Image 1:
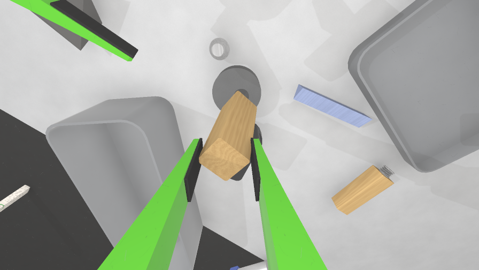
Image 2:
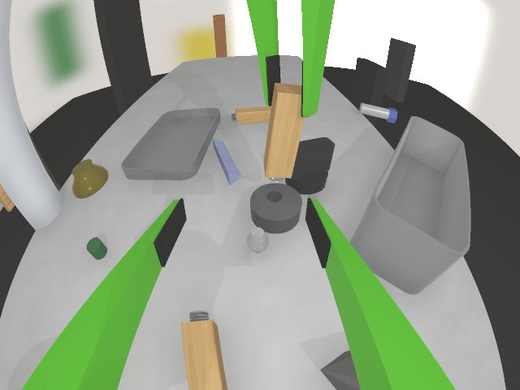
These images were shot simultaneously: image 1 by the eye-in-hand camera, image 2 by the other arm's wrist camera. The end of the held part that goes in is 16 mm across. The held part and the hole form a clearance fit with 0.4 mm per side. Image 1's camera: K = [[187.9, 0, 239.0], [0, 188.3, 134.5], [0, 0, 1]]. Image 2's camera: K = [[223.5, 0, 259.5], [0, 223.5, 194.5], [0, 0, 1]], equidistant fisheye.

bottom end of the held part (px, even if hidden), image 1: (240, 104)
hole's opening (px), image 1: (241, 96)
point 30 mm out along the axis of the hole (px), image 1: (240, 105)
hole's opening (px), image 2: (274, 196)
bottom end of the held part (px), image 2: (275, 177)
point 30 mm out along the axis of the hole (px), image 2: (275, 174)
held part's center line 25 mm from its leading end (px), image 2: (279, 156)
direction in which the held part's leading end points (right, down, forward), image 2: [-0.09, 0.69, 0.72]
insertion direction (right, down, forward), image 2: [0.01, 0.71, 0.70]
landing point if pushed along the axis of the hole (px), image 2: (274, 196)
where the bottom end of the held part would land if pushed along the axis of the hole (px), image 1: (241, 96)
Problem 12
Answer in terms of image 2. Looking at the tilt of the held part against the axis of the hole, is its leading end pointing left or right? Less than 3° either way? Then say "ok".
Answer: left
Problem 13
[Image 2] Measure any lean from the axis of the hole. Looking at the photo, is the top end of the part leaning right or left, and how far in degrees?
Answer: Right, 6°
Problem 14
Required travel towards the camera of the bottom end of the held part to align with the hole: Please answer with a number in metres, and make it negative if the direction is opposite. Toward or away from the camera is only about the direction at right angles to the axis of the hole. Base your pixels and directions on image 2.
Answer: -0.0001
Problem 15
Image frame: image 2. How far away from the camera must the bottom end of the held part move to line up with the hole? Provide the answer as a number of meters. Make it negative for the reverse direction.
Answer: 0.0001
